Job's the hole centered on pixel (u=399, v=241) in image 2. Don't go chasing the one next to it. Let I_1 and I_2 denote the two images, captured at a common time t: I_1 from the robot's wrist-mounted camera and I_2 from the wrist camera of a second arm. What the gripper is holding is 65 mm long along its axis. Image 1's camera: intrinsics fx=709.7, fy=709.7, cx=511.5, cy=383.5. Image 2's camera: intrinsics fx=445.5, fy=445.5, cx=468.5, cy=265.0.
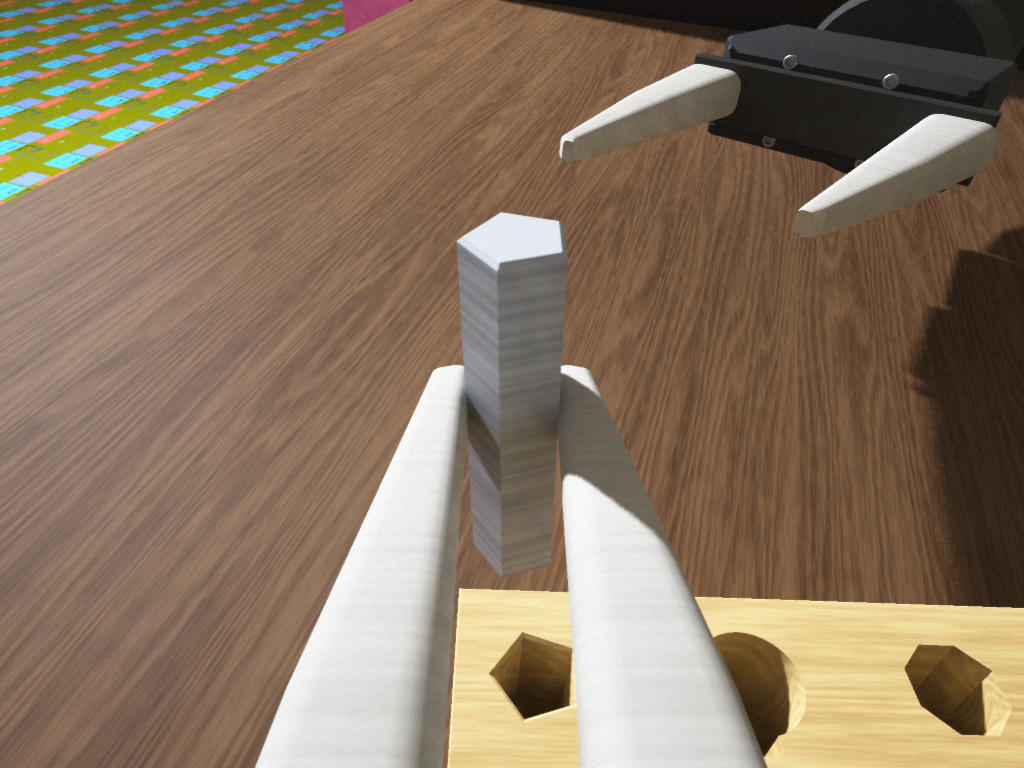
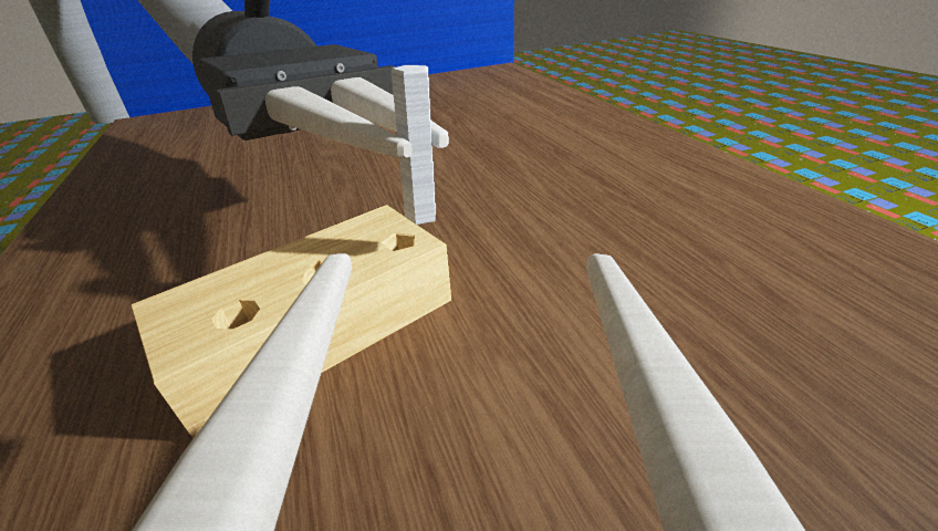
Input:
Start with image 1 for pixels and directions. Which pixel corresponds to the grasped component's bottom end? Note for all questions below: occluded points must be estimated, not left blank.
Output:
(515, 546)
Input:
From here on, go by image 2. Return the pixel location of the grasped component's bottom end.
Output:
(421, 218)
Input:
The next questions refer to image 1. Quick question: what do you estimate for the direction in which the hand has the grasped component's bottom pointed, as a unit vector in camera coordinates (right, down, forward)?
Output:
[0.00, 0.76, 0.65]
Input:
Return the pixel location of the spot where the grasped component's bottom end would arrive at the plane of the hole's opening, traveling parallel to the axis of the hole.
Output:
(509, 600)
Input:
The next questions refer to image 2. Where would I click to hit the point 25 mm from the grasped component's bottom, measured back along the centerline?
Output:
(418, 167)
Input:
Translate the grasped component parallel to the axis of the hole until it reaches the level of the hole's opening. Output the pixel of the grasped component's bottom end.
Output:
(425, 249)
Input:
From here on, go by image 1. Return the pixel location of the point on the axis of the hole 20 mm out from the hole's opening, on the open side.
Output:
(547, 616)
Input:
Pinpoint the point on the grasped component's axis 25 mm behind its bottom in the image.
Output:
(515, 453)
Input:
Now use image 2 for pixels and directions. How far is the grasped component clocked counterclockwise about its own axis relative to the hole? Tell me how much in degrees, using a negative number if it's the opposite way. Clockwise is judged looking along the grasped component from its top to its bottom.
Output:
0
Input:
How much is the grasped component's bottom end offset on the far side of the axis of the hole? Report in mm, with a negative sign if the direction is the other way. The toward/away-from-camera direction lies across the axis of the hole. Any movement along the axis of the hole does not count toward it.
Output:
-11
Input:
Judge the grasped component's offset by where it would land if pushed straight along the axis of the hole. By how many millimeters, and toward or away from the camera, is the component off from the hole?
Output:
11 mm toward the camera.
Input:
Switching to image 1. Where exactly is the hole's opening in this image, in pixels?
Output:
(538, 675)
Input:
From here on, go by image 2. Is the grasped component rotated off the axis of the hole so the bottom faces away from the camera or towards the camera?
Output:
towards
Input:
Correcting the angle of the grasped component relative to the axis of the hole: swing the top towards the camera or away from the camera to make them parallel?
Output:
towards
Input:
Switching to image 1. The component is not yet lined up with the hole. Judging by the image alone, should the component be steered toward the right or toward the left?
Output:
Toward the right
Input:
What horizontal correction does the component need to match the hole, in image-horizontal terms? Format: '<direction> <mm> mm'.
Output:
right 7 mm
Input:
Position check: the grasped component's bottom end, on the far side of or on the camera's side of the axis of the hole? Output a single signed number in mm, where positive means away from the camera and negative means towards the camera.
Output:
+15
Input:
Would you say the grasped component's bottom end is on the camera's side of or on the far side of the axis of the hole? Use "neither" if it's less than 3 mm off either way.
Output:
far side
